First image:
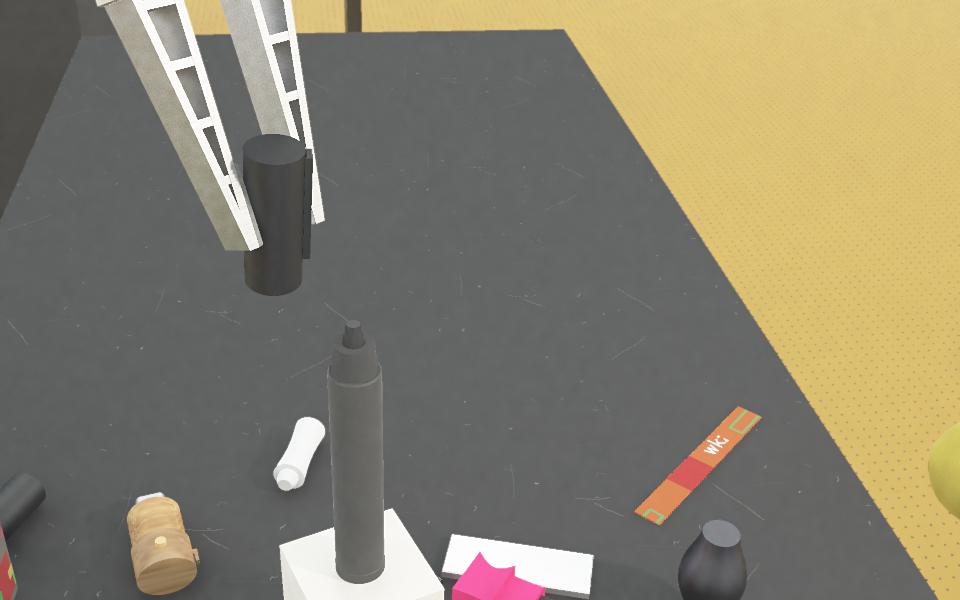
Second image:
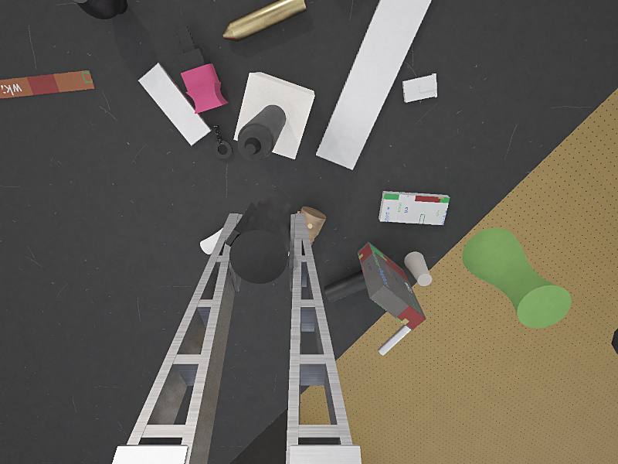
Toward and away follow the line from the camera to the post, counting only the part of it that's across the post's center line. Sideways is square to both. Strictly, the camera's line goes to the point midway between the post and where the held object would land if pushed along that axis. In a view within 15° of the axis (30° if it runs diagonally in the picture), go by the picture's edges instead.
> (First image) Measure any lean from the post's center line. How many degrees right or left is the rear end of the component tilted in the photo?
4° right.

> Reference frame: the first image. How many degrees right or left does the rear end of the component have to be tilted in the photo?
4° left.

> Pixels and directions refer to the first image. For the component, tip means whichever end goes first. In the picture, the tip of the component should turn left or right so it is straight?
right

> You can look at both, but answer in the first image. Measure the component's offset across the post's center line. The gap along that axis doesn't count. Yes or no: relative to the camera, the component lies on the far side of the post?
Yes

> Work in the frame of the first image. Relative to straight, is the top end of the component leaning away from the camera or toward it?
It leans 5 degrees toward the camera.

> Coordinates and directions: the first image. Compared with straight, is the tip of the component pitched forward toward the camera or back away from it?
The tip is pitched back away from the camera.

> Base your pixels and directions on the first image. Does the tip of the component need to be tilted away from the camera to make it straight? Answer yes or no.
no

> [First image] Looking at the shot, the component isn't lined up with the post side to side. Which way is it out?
Left
